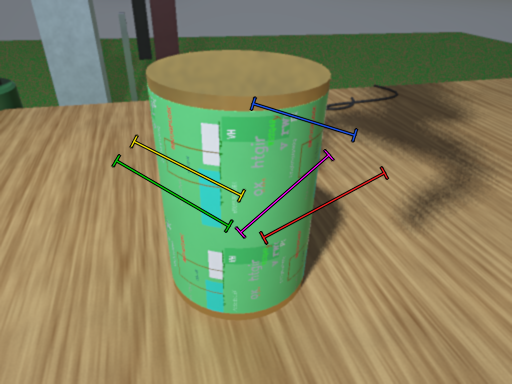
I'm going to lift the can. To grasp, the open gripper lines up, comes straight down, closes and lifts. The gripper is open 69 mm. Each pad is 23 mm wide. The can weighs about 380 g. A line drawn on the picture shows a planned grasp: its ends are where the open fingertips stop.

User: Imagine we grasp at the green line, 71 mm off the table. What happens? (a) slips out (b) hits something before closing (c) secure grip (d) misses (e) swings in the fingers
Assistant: a
